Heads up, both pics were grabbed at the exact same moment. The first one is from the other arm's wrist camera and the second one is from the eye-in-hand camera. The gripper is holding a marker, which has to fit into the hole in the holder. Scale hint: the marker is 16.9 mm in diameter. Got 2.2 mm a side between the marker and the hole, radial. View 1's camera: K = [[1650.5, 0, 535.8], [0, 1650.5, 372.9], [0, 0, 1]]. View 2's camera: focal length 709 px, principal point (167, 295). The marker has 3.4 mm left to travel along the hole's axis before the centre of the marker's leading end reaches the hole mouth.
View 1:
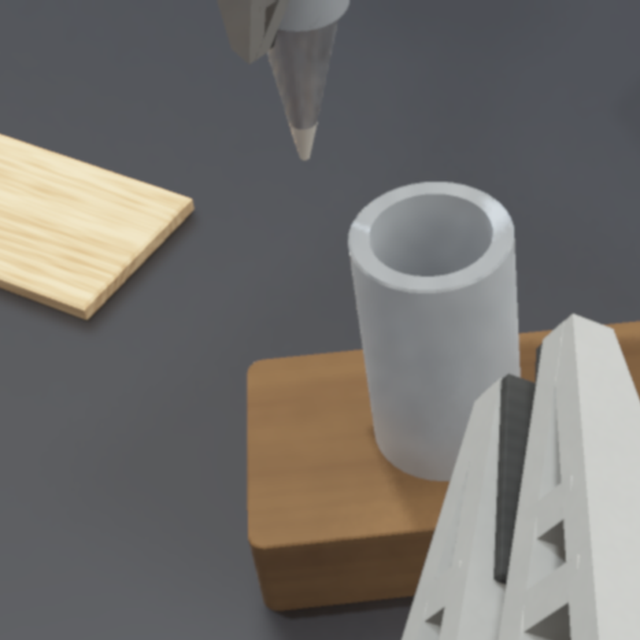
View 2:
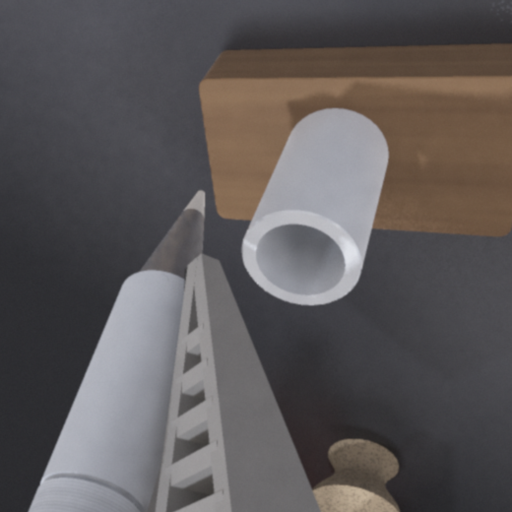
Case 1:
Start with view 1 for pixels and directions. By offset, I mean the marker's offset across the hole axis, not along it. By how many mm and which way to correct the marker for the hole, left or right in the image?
20.1 mm right
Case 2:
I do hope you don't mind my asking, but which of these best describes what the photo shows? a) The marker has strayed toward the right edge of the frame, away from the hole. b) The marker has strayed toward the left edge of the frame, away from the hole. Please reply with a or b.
b
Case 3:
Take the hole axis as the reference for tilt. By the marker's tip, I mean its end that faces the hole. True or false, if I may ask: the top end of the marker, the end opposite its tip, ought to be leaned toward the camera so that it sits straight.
False
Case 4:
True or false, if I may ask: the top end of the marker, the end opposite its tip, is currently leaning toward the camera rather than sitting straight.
True
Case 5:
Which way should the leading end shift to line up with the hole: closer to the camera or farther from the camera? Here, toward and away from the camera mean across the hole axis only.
closer
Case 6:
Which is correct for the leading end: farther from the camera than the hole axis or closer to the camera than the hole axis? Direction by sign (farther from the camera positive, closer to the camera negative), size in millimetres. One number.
+20.5
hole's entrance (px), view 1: (431, 234)
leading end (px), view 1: (304, 156)
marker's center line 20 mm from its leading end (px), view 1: (300, 68)
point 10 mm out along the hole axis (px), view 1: (426, 189)
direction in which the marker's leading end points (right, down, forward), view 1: [-0.07, 0.64, 0.76]
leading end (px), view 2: (201, 193)
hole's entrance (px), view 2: (299, 260)
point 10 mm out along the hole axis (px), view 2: (290, 288)
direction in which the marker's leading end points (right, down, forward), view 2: [0.25, -0.71, 0.66]
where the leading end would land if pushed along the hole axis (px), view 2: (205, 185)
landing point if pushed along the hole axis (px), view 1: (307, 171)
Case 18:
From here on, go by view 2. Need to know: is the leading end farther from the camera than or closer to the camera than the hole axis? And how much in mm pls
9.6 mm closer
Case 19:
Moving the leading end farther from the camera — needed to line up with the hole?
yes
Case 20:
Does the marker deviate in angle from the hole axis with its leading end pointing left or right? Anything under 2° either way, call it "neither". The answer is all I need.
left
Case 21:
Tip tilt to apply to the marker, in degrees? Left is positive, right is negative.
-6°
